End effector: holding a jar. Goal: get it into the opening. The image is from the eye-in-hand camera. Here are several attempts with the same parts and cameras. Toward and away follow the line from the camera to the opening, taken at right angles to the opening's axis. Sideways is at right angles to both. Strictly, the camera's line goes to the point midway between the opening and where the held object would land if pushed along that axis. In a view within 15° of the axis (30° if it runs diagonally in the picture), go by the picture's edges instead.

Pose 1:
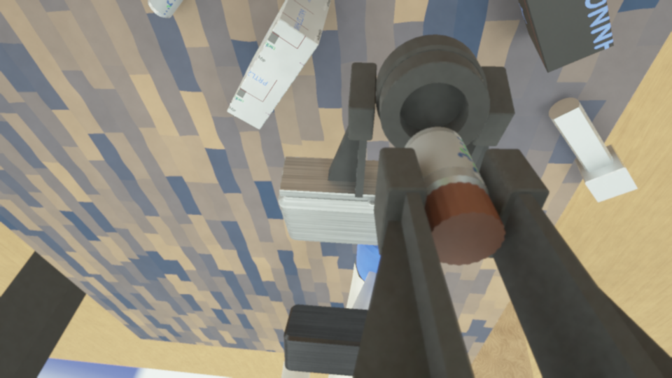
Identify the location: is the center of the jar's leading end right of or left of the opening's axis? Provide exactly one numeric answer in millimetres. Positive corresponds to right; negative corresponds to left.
-3.3
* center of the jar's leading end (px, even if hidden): (431, 150)
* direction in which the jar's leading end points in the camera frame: [0.01, -0.62, 0.78]

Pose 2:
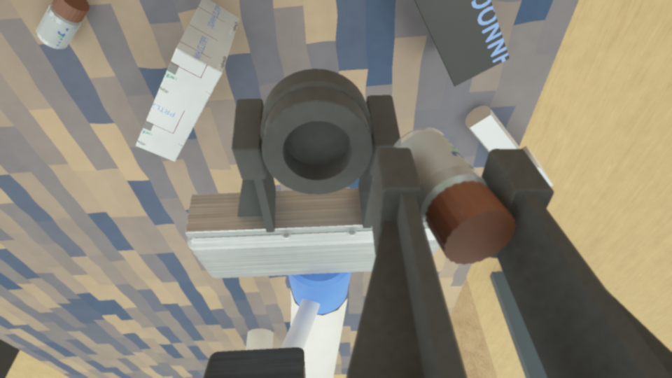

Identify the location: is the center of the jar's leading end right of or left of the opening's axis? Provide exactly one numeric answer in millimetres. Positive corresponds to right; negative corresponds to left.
32.3

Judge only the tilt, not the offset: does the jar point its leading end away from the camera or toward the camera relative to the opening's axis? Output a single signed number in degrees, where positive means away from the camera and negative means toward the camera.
-2
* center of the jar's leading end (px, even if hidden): (416, 150)
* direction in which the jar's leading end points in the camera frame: [-0.21, -0.61, 0.77]
